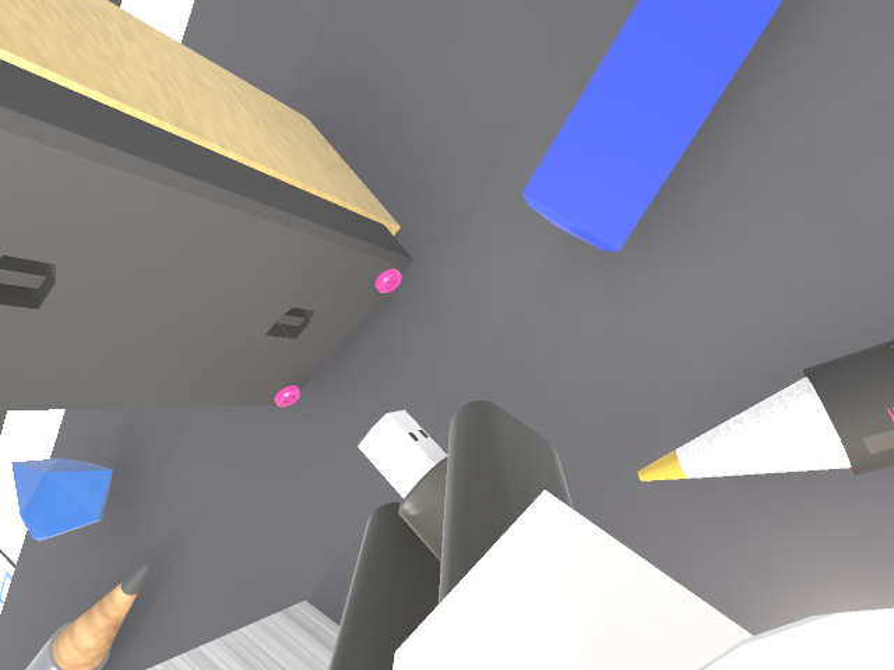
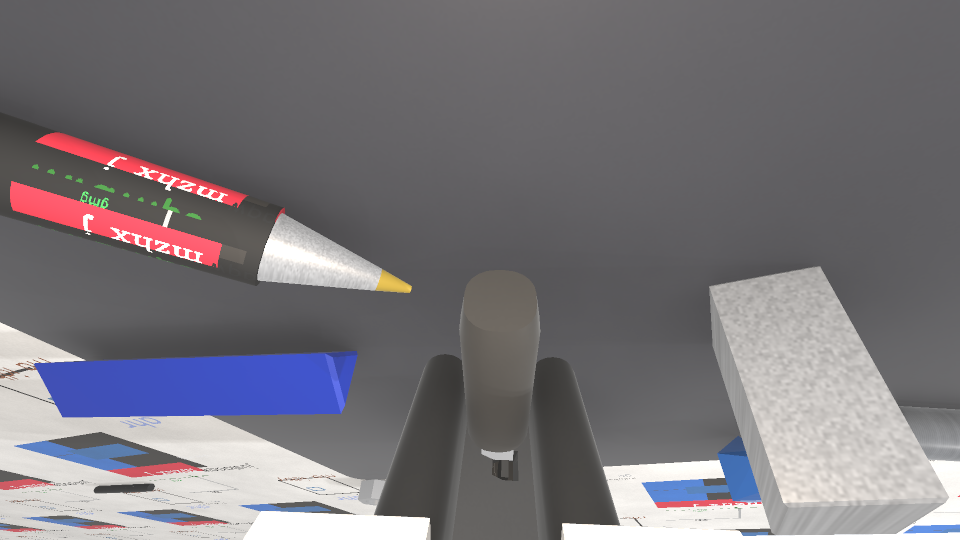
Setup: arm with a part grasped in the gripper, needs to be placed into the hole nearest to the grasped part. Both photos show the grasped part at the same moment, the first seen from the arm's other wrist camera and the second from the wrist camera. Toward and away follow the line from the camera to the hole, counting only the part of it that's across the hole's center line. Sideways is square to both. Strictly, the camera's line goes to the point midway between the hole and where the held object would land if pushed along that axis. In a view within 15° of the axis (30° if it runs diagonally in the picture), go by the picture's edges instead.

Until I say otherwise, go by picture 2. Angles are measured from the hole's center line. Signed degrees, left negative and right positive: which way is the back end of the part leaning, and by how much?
-7°
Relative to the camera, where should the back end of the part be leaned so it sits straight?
Toward the camera
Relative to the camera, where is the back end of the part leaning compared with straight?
Away from the camera
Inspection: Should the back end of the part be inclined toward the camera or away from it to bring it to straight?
The back end should be inclined 4° toward the camera.
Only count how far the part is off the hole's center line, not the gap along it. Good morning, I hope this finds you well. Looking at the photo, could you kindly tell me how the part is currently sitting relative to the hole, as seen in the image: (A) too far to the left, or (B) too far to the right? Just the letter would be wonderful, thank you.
A
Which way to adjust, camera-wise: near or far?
Far.
